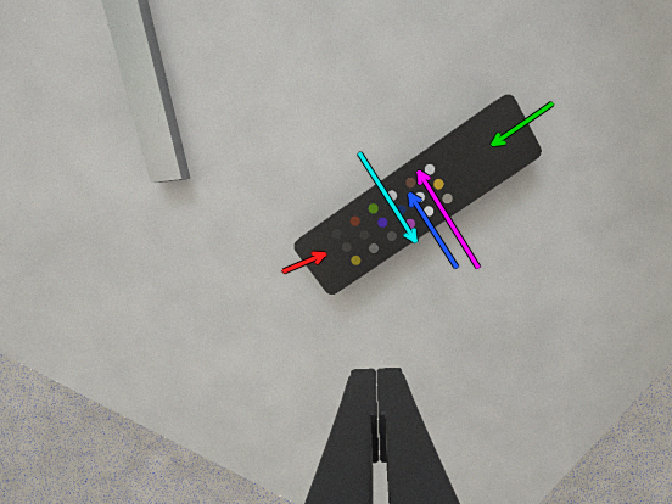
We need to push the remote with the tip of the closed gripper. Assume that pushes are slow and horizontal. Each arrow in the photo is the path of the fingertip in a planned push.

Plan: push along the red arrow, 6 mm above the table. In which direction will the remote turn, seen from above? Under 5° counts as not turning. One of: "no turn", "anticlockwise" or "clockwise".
no turn
